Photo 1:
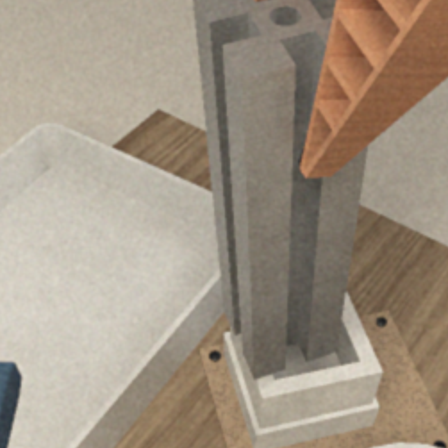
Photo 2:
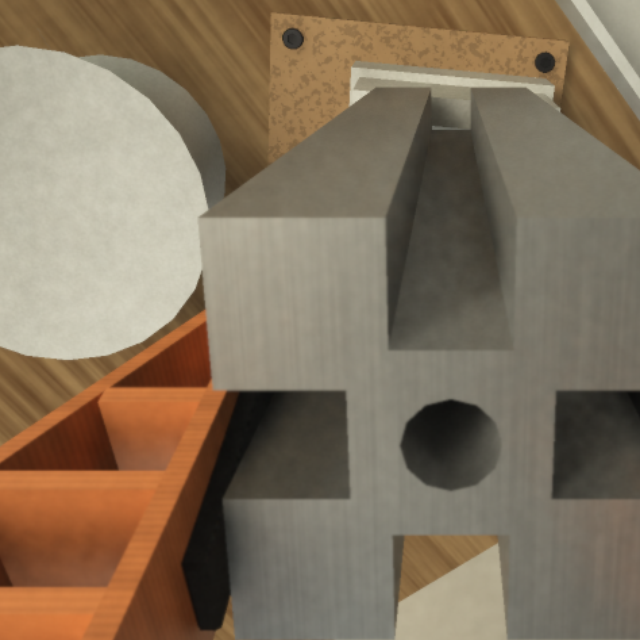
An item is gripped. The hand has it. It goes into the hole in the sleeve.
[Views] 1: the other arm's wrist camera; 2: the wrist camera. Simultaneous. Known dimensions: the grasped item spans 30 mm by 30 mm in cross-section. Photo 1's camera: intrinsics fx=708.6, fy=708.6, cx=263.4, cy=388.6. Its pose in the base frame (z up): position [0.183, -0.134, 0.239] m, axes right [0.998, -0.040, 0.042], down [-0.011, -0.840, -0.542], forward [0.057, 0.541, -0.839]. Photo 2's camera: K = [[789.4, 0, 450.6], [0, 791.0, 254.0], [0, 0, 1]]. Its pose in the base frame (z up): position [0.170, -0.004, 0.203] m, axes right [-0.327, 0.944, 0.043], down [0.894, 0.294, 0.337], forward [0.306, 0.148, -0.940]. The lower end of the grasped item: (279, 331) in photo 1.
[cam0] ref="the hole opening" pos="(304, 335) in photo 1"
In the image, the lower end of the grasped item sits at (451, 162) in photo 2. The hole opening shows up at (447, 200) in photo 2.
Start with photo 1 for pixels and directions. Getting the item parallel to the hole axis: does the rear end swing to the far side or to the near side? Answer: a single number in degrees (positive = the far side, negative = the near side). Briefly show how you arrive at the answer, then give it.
If it were straight, the item would be seen about 38° from end-on
It's seen about 34° from end-on
Its rear end leans 38 - 34 = 4° to the near side, so its tip points to the far side
Answer: 4
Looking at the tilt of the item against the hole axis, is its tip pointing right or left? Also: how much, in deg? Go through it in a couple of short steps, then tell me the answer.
Tip at (279, 331)
50 mm back along its center line: (281, 233)
If it were straight, that would be at (289, 224)
The difference has a component of 7.4 px left
At about 3.5 px/mm, that's 7.4 / 3.5 = 2.1 mm
Its rear end leans asin(2.1 / 50) = 2° that way, so its tip points right
Answer: Right, 2 deg
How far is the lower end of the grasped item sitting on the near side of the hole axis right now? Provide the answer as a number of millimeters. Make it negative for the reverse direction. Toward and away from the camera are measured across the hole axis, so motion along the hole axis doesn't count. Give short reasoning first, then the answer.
Photo 1: tip at (279, 331), hole at (304, 335)
Photo 2: tip at (451, 162), hole at (447, 200)
Let g be the gap along the axis, d the offset away from photo 1's camera, and s the offset to the right in photo 1
s ≈ -8.8 mm
In photo 1 it looks 0.2 mm out along the axis: 0.61 g + 0.79 d + 0.02 s = 0.2
In photo 2 it looks 1.7 mm across the axis (right is positive): 0.81 d - 0.59 s = 1.7
Solving: g = 6.2 mm, d = -4.3 mm
Answer: 4.3
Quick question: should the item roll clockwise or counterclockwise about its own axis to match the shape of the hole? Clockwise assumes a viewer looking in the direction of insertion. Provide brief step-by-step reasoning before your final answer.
Across its tip, its midline runs from (238, 344) to (319, 318)
Matched to the hole, that would run from (237, 341) to (320, 321)
So it's rolled about 5° counterclockwise
Answer: Clockwise
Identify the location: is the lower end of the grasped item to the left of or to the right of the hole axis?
Left
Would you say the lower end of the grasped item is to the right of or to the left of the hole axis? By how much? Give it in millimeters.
Left, 8.8 mm
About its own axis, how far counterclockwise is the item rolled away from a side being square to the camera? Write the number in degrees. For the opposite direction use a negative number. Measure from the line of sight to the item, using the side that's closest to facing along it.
23
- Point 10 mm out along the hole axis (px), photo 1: (306, 317)
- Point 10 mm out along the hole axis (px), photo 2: (449, 213)
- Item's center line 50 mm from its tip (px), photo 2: (451, 217)
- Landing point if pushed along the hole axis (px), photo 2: (449, 155)
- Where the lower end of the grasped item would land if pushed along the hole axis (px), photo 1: (278, 342)
